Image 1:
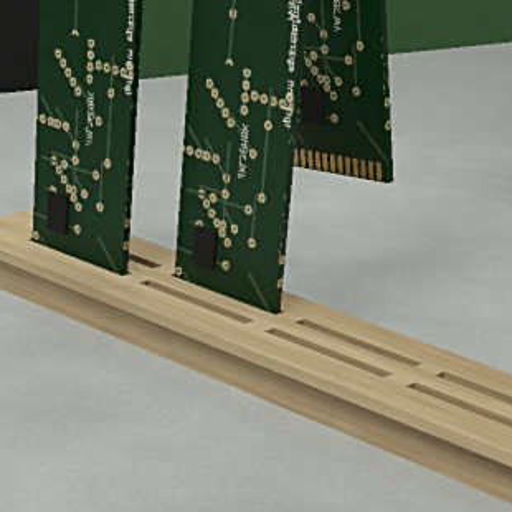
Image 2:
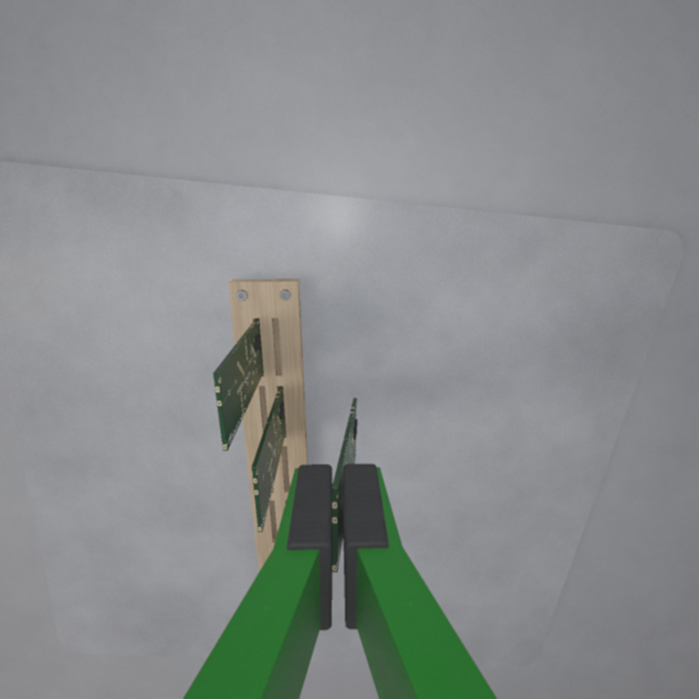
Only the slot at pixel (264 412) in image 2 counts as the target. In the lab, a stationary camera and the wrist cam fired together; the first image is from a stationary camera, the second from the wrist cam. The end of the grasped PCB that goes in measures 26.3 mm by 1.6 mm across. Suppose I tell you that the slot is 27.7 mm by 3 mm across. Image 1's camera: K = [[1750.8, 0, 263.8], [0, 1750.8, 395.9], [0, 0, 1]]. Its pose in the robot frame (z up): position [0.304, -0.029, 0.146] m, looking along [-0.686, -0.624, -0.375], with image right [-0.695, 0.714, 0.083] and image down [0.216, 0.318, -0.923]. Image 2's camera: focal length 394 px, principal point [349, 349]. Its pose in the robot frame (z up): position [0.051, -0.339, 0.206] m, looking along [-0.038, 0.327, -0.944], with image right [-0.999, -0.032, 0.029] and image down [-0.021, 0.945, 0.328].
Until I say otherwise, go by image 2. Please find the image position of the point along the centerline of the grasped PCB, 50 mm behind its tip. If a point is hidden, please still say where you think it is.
[341, 494]

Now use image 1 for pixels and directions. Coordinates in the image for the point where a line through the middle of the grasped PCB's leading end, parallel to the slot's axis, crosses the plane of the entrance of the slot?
[331, 259]

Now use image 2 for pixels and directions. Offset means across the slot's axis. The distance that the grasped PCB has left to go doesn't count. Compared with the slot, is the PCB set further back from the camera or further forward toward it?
Further forward

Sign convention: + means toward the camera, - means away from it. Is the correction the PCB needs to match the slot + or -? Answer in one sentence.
The correction is -.

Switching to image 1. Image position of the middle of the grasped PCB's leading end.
[340, 173]

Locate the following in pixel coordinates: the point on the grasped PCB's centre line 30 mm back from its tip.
[331, 25]

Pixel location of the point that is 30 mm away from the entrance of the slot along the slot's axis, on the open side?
[207, 145]

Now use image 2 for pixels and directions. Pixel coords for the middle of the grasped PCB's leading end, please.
[354, 426]

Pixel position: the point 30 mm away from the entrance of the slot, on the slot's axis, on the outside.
[251, 448]

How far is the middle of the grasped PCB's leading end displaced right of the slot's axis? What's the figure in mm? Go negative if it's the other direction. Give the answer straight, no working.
41.5

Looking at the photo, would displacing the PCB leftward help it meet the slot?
Yes

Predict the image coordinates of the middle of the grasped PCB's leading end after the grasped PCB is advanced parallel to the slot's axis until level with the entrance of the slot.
[353, 406]

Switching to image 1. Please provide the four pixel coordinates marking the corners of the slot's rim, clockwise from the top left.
[138, 282], [149, 279], [255, 320], [244, 323]

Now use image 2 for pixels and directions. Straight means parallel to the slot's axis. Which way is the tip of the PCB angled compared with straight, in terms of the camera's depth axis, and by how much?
Away from the camera, 4°

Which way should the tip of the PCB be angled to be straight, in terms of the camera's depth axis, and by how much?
Toward the camera, 4°

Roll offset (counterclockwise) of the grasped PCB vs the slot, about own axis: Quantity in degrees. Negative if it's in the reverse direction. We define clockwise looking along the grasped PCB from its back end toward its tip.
-1

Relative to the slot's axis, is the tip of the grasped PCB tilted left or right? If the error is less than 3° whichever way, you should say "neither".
right

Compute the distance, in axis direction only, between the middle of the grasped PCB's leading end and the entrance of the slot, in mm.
18.1 mm

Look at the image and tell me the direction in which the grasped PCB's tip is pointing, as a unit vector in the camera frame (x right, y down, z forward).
[0.09, -0.23, 0.97]

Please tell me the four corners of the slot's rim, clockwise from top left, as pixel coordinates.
[258, 386], [265, 385], [269, 437], [263, 438]

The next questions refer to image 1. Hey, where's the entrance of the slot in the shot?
[195, 301]

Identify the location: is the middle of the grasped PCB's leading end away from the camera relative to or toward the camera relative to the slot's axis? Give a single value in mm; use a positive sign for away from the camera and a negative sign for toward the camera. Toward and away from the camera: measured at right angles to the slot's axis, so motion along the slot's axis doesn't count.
33.8

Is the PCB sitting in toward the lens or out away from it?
out
